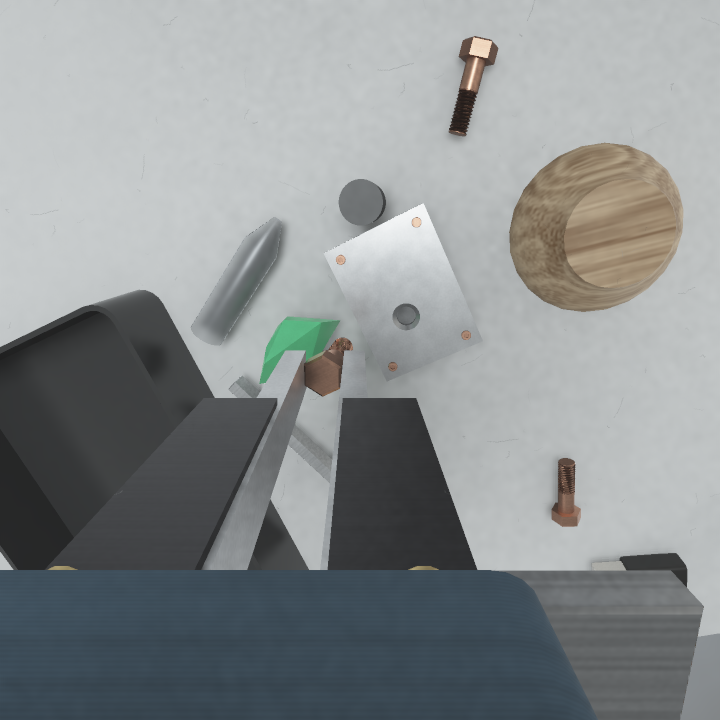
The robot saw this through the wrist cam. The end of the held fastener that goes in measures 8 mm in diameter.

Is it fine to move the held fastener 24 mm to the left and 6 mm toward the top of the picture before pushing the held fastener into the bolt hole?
Not yet. That move goes the wrong way. Tilt the held fastener's tail end 4 deg to the right, pivoting on its tip. Move the held fastener 24 mm to the right and 6 mm toward the top of the picture. Then push it straight in.
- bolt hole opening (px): (406, 316)
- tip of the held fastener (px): (343, 346)
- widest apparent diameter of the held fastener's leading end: 20 px
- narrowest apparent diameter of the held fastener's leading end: 18 px
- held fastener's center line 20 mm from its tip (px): (331, 363)
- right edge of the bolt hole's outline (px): (415, 317)
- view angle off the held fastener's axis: 21 deg
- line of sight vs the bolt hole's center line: 13 deg

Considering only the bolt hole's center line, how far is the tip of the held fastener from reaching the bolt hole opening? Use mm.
Unclear when looking along the axis: about 9 to 31 mm. A look from the side would settle it.
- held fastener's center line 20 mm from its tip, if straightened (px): (335, 362)
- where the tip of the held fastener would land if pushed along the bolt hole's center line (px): (351, 329)
